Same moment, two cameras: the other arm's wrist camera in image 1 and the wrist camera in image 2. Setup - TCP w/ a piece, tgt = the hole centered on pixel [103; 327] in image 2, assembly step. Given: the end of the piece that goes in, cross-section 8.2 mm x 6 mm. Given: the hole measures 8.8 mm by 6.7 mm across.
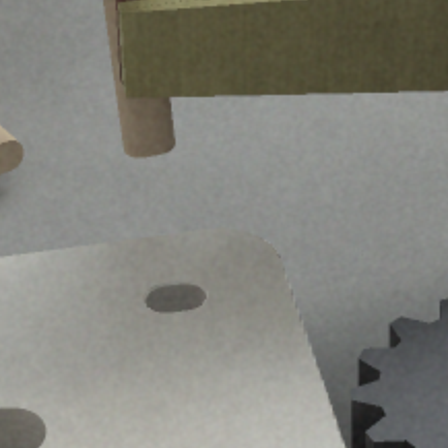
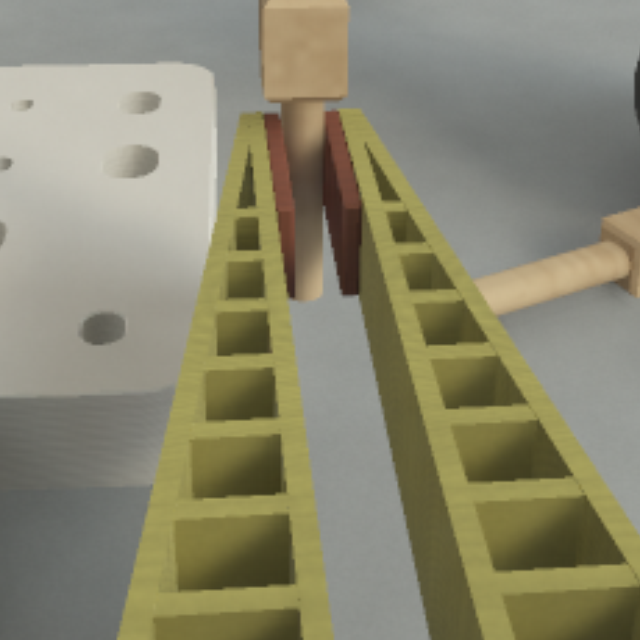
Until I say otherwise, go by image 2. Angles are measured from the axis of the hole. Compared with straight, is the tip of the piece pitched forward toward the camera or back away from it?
The tip is pitched forward toward the camera.

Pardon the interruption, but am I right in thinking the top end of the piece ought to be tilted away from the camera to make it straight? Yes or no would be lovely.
No

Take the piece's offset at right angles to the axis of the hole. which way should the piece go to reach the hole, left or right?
left
